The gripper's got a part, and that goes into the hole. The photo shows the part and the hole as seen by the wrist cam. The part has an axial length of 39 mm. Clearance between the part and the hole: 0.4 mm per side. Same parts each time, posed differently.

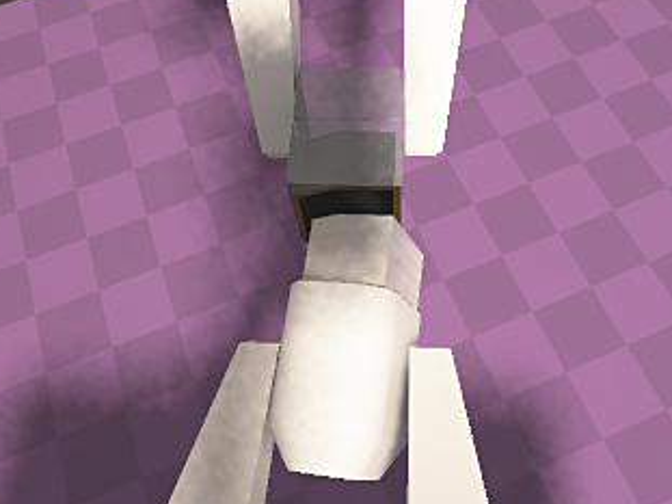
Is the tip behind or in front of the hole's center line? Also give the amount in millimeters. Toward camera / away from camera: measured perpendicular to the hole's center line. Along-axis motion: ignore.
1 mm behind
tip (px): (368, 234)
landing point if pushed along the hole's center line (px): (368, 223)

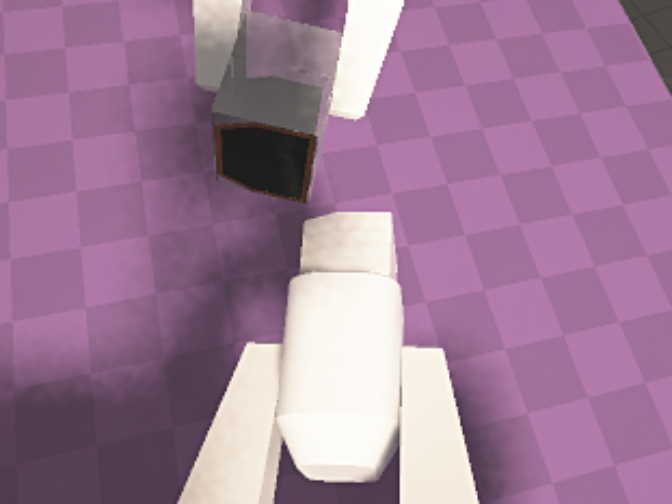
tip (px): (352, 239)
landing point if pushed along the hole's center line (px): (364, 182)

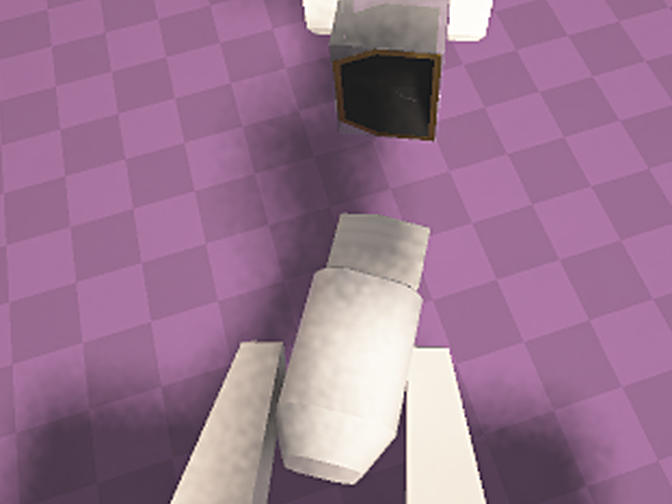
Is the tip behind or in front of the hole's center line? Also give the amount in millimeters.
14 mm behind
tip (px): (377, 242)
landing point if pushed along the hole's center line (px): (390, 141)

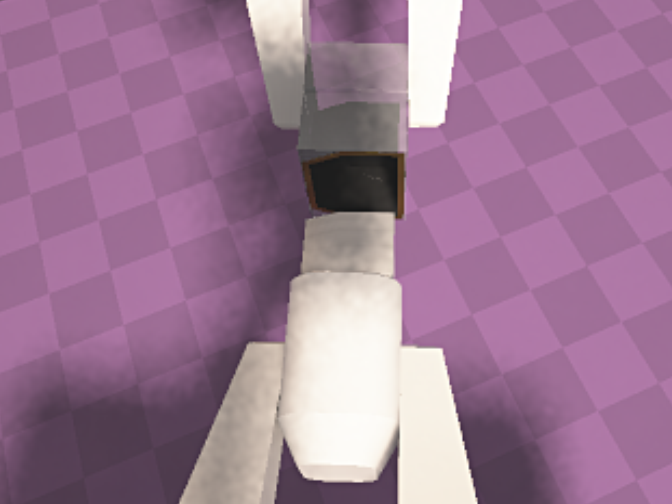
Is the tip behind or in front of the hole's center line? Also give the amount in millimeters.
0 mm
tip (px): (352, 239)
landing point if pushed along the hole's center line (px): (355, 187)

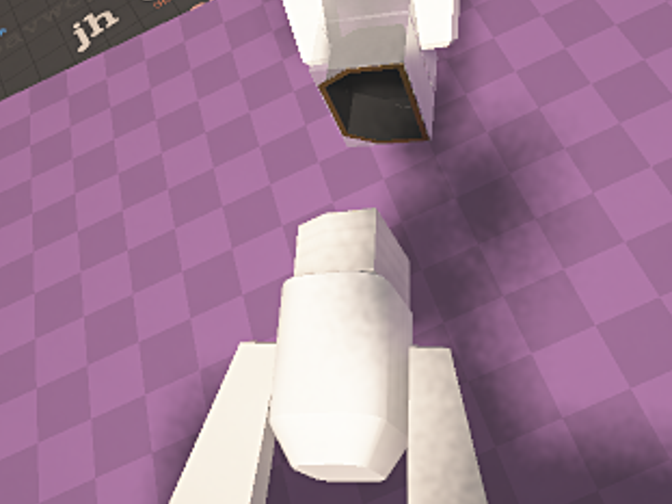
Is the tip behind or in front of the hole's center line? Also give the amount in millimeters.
2 mm in front
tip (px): (353, 239)
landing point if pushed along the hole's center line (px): (371, 102)

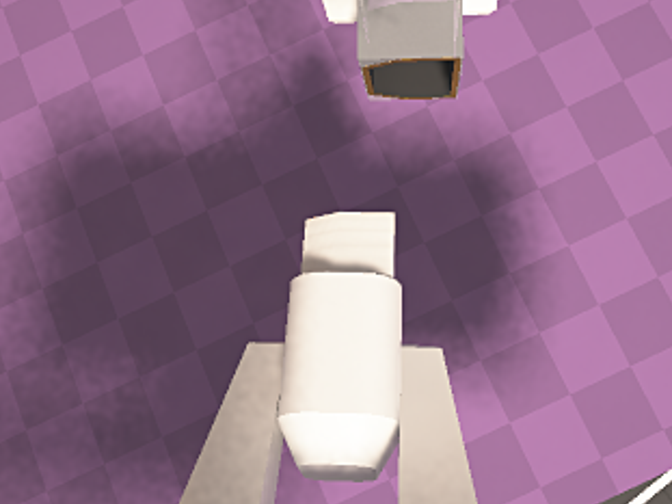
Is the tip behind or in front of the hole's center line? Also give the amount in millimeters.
7 mm in front
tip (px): (352, 239)
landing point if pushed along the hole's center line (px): (352, 69)

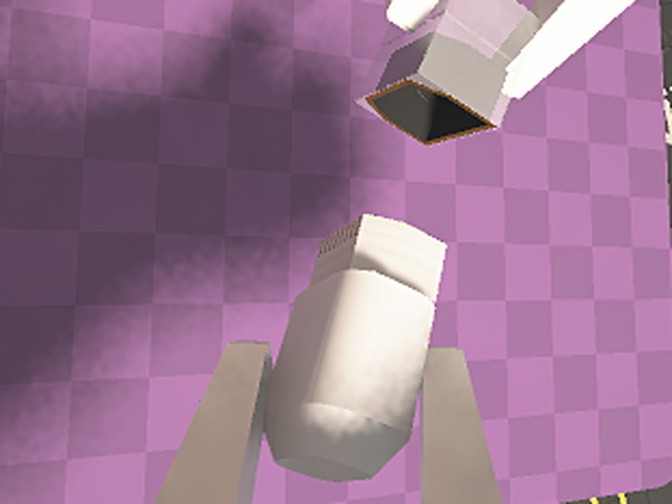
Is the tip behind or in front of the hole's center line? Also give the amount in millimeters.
1 mm in front
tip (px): (377, 244)
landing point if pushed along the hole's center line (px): (431, 115)

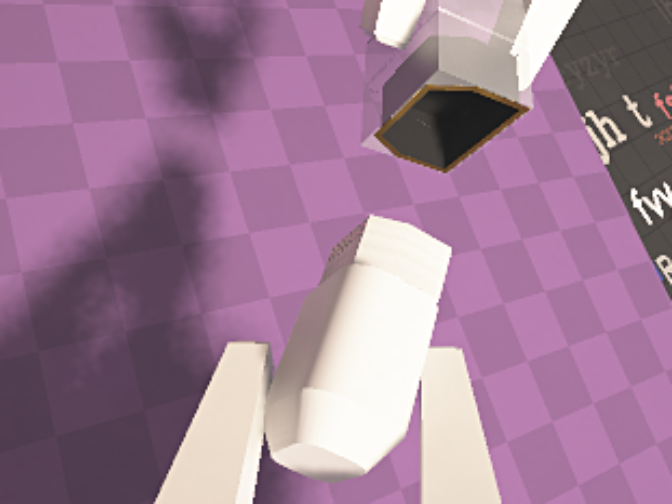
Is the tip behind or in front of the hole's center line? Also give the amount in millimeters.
15 mm behind
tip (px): (385, 250)
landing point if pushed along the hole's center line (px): (388, 173)
